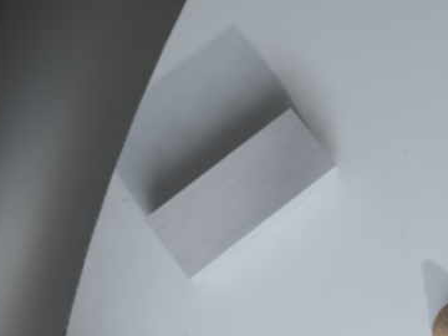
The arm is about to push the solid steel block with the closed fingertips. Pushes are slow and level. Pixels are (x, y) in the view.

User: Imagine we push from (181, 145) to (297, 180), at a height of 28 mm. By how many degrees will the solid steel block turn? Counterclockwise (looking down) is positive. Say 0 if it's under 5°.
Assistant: -23
